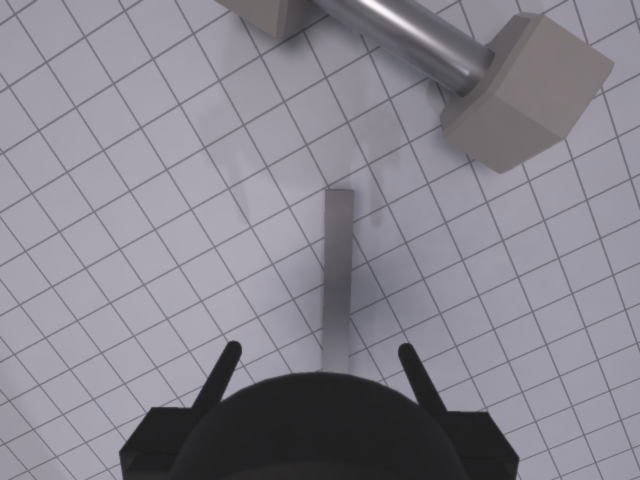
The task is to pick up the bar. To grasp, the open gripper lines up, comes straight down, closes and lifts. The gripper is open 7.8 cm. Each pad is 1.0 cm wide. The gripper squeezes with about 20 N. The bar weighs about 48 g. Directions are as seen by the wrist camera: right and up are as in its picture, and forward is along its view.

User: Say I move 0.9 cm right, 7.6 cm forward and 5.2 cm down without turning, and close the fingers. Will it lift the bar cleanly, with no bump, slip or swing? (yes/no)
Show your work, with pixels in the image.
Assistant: Open fingertips: (280, 381) and (384, 382)
Their height above the table: 0.7 cm
Way in: clear.
The fingers overlap it by 1.4 cm from their tips.
Width at the pads: 1.7 cm
Once gripped, the pads press on it head-on.
Weight: about 48 g
Center of mass: (336, 294), 7.0 cm horizontally from the middle of where it's gripped
The pads can hold that.
Answer: yes

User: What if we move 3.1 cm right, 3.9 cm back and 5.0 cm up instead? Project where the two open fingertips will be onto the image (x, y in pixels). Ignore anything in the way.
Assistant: (297, 252) and (505, 254)

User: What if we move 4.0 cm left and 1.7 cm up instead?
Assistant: (164, 314) and (318, 316)

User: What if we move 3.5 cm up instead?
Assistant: (242, 279) and (397, 281)

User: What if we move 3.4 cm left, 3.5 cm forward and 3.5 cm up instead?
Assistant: (202, 272) and (328, 273)
